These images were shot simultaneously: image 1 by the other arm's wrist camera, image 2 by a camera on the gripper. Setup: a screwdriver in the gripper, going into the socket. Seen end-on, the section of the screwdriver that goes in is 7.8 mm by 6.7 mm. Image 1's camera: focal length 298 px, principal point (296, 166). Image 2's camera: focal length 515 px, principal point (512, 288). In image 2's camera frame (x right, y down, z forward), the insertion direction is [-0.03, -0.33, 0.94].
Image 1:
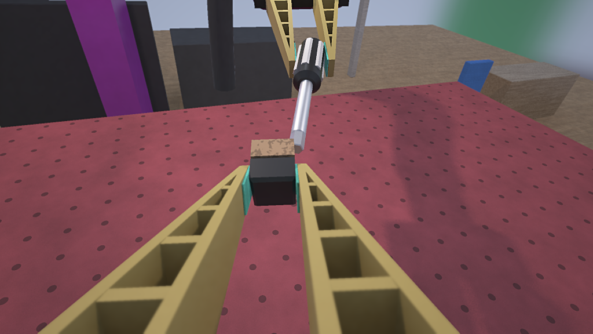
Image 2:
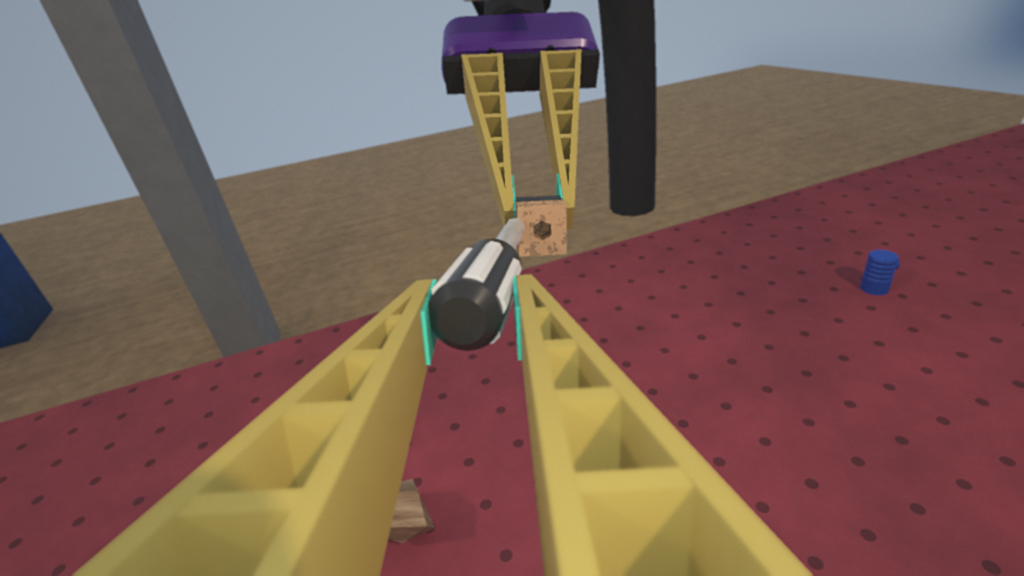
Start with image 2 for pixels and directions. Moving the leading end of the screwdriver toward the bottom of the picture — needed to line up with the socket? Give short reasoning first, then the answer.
Tip at (515, 226), socket at (542, 230)
Gap along the axis ≈ 0.7 mm
Pushed straight in, it lands at (515, 226)
Its miss has a component of 4.7 px toward the top of the picture
Scale that way ≈ 2.43 px/mm
Offset = 4.7 / 2.43 = 1.9 mm
=> Yes

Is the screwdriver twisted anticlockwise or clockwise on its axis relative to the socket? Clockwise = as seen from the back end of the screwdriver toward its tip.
Clockwise

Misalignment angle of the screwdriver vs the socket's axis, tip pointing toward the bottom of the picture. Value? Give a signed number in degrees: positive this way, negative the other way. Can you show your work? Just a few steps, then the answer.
Tip at (515, 226)
50 mm back along its center line: (496, 260)
If it were straight, that would be at (521, 260)
The difference has a component of 0.3 px toward the bottom of the picture
At about 3.1 px/mm, that's 0.3 / 3.1 = 0.1 mm
Its back end leans asin(0.1 / 50) = 0° that way
=> 0

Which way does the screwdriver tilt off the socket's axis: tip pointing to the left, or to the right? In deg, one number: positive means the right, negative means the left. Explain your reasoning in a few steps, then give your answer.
Tip at (515, 226)
50 mm back along its center line: (496, 260)
If it were straight, that would be at (521, 260)
The difference has a component of 25.6 px to the left
At about 3.22 px/mm, that's 25.6 / 3.22 = 8.0 mm
Its back end leans asin(8.0 / 50) = 9° that way, so its tip points to the right
=> 9
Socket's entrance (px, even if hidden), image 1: (274, 154)
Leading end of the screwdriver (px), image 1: (295, 149)
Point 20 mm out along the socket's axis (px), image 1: (274, 127)
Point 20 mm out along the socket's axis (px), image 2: (547, 242)
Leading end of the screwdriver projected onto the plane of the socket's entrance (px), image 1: (295, 150)

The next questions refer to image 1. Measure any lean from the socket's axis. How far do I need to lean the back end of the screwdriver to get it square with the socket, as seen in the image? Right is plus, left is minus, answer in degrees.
-9°

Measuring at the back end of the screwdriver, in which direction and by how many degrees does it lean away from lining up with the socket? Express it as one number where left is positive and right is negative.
-9°

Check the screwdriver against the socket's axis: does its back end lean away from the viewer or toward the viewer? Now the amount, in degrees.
0°
